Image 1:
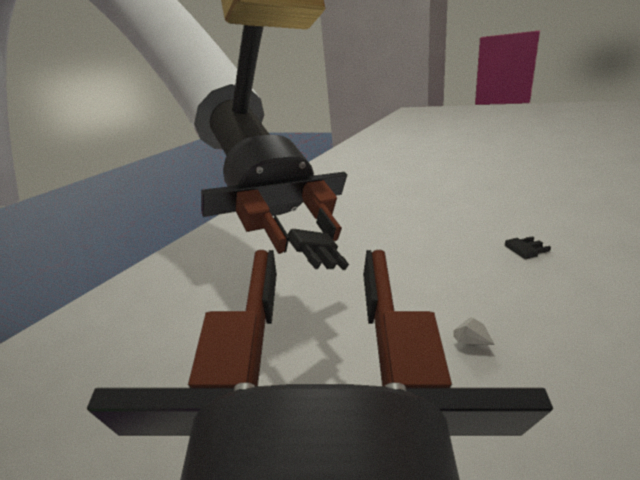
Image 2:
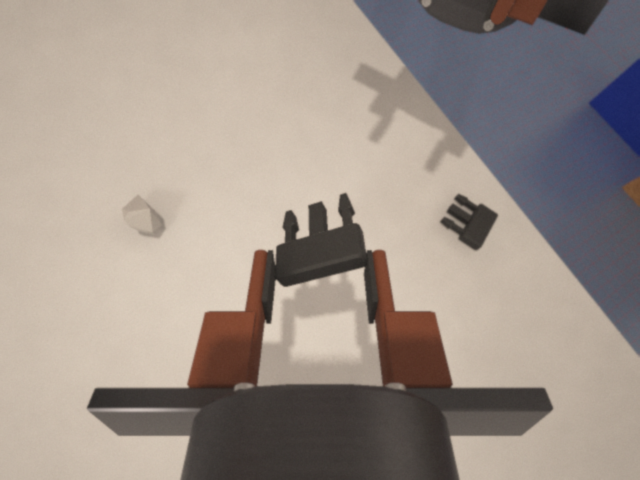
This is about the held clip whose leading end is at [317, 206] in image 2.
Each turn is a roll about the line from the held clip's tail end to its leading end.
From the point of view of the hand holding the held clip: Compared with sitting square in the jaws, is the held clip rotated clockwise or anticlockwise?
anticlockwise
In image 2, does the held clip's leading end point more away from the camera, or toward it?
away
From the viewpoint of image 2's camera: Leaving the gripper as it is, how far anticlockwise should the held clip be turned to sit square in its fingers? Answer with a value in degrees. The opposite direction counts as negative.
-21.9
